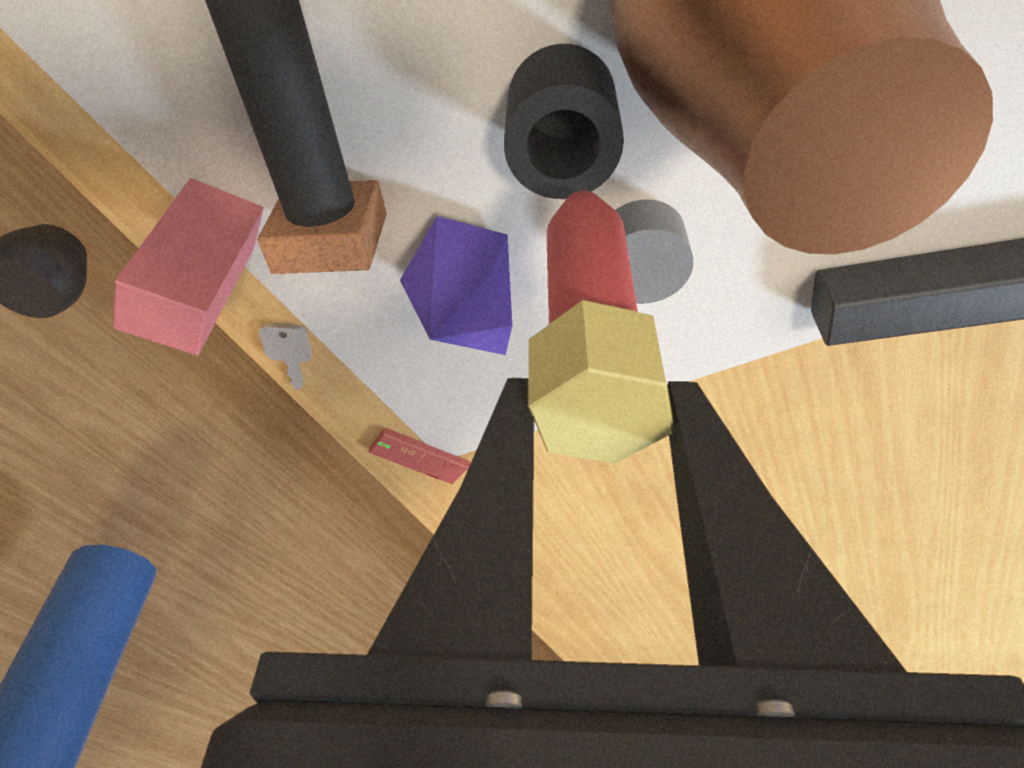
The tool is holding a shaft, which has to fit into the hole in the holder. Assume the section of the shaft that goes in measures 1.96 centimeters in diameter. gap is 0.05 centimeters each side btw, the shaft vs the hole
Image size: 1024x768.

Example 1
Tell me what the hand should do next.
Move the shaft 4 mm to the left and 8 mm toward the viewer. Then guide it straight in.
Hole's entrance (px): [563, 145]
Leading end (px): [582, 208]
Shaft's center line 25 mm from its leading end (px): [588, 266]
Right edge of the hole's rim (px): [600, 142]
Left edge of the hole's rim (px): [527, 149]
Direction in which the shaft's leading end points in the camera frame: [0.02, -0.74, 0.67]
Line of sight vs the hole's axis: 27°
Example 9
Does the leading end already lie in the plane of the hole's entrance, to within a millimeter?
No
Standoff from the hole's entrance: 20 mm
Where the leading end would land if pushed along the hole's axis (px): [579, 169]
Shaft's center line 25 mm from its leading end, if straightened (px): [586, 264]
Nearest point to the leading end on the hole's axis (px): [565, 183]
